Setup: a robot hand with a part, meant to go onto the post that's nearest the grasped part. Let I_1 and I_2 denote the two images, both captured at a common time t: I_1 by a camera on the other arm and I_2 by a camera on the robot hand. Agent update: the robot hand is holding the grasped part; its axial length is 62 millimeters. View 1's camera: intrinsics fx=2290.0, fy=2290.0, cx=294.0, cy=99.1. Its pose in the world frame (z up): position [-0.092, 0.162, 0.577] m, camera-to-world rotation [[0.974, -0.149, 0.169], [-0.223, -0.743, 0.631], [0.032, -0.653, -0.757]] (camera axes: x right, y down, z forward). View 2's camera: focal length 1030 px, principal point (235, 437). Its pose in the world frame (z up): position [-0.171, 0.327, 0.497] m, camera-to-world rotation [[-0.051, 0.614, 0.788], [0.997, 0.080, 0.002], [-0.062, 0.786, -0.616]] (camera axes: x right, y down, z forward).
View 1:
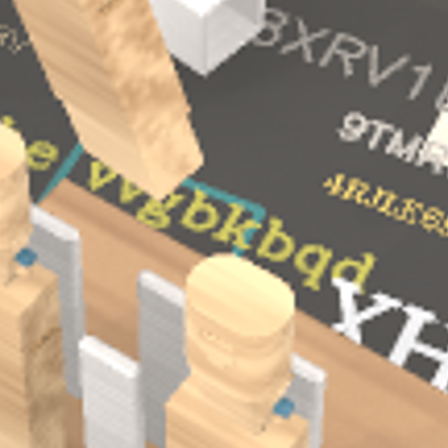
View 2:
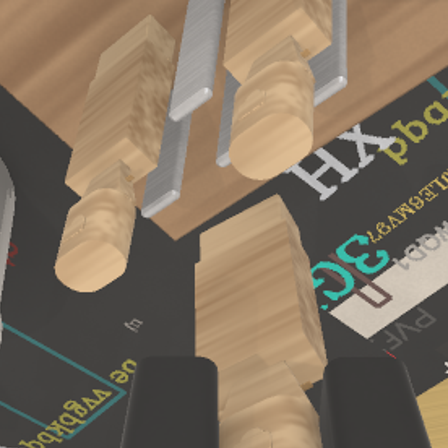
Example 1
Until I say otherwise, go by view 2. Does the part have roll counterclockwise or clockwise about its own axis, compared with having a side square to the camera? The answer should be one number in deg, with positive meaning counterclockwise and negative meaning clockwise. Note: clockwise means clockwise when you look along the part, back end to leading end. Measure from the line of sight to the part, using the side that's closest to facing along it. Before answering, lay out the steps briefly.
Across its leading end, its midline runs from (210, 251) to (289, 211)
Square to the camera, that would run from (204, 236) to (293, 227)
So it's rolled about 24° counterclockwise
Answer: 24
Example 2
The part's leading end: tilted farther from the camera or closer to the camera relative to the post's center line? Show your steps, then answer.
If it were straight, the part would be seen about 41° from end-on
It's seen about 28° from end-on
Its back end leans 41 - 28 = 13° closer to the camera, so its leading end points farther from the camera
Answer: Farther
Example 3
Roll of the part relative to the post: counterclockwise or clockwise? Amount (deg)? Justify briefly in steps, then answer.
Across its leading end, its midline runs from (210, 251) to (289, 211)
Matched to the post, that would run from (215, 258) to (284, 204)
So it's rolled about 11° clockwise
Answer: 11 degrees clockwise
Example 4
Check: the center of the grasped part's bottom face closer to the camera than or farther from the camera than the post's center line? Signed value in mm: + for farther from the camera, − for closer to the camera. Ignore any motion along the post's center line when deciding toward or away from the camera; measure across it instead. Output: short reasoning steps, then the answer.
View 2: leading end at (249, 231), post at (236, 154)
View 1: leading end at (143, 156), post at (168, 287)
Let g be the gap along the axis, d the offset away from view 2's camera, and s the offset to the right in view 2
s ≈ 3.1 mm
In view 2 it looks 11.4 mm out along the axis: 0.6 g + 0.8 d - 0.01 s = 11.4
In view 1 it looks -2.6 mm across the axis (right is positive): 0.99 d - 0.16 s = -2.6
Solving: g = 21.9 mm, d = -2.1 mm
Answer: -2.1
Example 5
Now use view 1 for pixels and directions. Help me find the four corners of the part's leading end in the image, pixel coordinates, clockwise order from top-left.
(82, 149), (127, 110), (206, 162), (160, 203)
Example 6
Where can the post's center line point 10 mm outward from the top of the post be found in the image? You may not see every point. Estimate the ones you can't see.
(167, 237)
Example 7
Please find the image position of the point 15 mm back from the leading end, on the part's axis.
(108, 68)
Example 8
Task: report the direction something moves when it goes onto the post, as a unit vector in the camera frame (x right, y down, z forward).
[-0.03, 0.65, 0.76]
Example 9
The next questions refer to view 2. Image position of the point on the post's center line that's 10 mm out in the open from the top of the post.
(233, 191)
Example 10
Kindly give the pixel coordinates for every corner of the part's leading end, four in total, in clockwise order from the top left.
(198, 233), (278, 192), (299, 230), (221, 269)
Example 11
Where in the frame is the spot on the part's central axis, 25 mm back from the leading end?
(257, 318)
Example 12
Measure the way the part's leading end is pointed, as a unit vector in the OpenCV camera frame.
[-0.03, -0.62, 0.78]
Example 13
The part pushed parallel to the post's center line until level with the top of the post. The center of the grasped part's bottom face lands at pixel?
(256, 145)
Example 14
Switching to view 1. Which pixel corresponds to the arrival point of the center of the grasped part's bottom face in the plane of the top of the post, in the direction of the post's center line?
(147, 269)
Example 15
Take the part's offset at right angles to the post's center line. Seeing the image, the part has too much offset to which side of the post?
The left
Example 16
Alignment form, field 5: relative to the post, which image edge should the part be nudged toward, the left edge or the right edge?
Right edge
